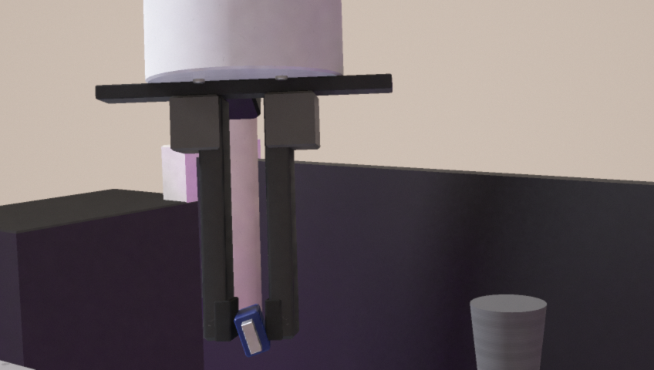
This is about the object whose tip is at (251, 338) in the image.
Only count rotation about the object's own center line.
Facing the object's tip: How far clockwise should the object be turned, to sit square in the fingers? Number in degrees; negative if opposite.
17
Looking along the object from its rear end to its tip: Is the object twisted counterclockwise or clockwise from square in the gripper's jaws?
clockwise
